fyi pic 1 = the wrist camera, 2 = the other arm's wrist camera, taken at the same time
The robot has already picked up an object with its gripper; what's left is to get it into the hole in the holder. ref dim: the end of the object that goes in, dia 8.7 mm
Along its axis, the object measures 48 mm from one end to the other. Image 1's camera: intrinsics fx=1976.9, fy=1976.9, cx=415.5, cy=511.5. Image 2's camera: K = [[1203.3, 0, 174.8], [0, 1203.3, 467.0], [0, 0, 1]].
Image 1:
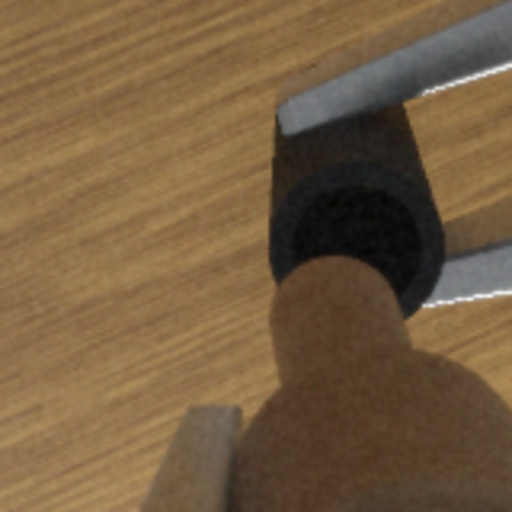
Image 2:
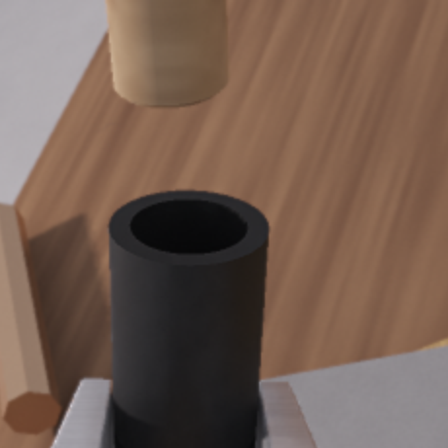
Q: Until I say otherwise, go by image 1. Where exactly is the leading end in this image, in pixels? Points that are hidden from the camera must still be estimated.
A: (333, 317)

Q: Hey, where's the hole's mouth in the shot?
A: (357, 249)

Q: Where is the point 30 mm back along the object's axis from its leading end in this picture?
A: (382, 492)

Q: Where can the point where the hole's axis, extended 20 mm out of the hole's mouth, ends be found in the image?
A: (366, 323)

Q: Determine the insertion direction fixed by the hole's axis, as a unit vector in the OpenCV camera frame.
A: [-0.06, -0.35, 0.93]

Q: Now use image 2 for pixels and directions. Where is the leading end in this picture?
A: (171, 85)

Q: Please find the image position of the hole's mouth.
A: (188, 225)

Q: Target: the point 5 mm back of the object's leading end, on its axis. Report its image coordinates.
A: (167, 19)

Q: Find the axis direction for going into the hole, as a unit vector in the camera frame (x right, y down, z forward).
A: [-0.01, 0.78, 0.62]

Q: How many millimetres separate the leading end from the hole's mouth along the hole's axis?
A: 10 mm

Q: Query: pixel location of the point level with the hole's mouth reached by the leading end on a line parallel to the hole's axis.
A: (170, 211)

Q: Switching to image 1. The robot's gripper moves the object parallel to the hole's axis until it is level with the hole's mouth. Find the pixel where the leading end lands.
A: (330, 279)

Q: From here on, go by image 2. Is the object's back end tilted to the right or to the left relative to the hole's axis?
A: Left

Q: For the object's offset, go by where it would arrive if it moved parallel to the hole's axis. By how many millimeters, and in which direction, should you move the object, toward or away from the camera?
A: 2 mm toward the camera

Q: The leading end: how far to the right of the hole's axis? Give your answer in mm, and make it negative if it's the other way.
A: -1

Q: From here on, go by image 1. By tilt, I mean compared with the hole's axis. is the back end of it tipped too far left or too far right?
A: right

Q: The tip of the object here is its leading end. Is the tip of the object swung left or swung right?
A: It's swung left.
